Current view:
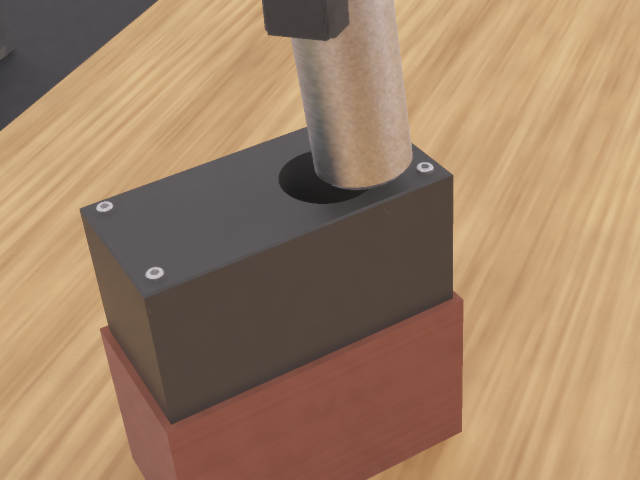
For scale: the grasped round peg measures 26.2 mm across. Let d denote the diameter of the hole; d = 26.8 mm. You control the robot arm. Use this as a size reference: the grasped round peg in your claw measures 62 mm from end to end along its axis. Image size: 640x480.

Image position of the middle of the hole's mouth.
(327, 175)
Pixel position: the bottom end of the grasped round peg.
(364, 166)
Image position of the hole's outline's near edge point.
(328, 203)
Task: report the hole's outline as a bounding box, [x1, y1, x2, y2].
[278, 148, 376, 203]
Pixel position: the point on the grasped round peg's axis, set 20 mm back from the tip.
(354, 100)
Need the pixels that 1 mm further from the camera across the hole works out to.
2.1
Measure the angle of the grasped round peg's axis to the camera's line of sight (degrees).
59
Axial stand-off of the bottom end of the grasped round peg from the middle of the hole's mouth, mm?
5 mm
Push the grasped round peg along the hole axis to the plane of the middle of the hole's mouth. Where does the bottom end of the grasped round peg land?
(365, 182)
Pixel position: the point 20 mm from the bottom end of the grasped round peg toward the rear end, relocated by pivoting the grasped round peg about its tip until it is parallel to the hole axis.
(360, 101)
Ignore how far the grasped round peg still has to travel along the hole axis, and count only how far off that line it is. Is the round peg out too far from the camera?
No
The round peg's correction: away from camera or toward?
Away from the camera.
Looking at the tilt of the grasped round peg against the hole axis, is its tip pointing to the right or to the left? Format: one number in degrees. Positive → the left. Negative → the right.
-5
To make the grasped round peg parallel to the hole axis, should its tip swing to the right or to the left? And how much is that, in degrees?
5° left
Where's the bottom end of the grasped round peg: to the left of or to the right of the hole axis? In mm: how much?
10 mm right
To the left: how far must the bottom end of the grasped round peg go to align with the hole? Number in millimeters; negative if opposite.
+10
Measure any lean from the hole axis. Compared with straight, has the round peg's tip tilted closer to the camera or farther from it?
Closer to the camera.
